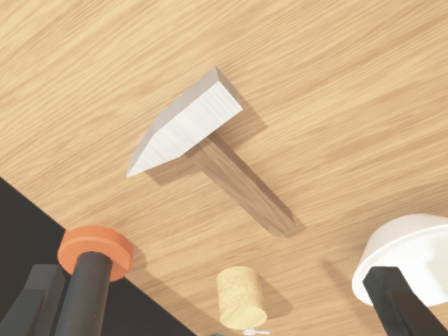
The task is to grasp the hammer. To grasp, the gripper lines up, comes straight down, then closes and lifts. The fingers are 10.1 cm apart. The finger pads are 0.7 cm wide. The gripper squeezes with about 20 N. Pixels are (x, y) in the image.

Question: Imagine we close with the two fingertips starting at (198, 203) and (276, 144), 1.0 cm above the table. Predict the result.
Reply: It swings in the fingers, since they grip too far from its center of mass.
